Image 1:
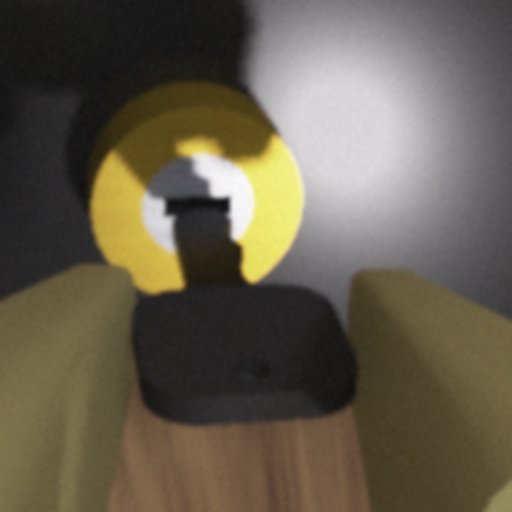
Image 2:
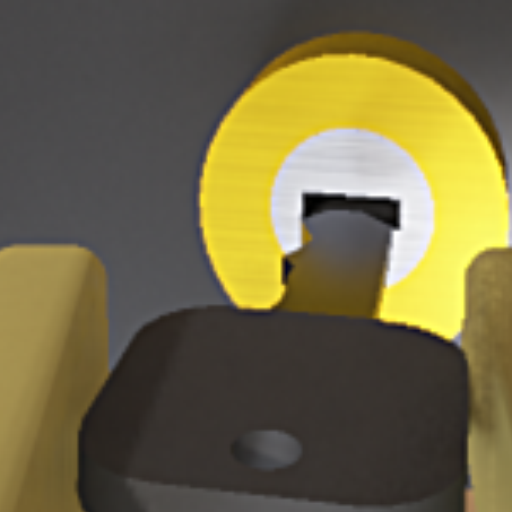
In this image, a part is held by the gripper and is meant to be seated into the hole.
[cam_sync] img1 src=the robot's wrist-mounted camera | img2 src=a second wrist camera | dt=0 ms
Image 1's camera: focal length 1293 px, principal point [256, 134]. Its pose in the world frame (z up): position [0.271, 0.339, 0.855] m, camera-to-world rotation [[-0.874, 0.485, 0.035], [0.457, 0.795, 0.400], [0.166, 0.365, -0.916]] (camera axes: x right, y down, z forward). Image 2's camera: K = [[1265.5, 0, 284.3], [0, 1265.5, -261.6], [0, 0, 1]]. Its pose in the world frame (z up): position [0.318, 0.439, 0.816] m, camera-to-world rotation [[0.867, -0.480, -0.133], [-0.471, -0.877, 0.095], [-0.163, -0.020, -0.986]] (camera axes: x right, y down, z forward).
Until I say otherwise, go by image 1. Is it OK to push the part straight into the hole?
Yes. It's lined up and straight, so push it straight in.
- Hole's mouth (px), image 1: [197, 206]
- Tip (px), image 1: [201, 217]
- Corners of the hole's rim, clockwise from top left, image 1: [163, 197], [232, 195], [231, 214], [163, 217]
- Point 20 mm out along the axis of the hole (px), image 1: [219, 278]
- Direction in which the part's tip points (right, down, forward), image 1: [-0.17, -0.36, 0.92]
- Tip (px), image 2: [346, 224]
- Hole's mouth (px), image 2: [351, 210]
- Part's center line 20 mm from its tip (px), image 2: [314, 325]
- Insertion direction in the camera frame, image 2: [0.16, 0.02, 0.99]
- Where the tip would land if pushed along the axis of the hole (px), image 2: [350, 210]
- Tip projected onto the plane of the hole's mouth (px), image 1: [198, 206]
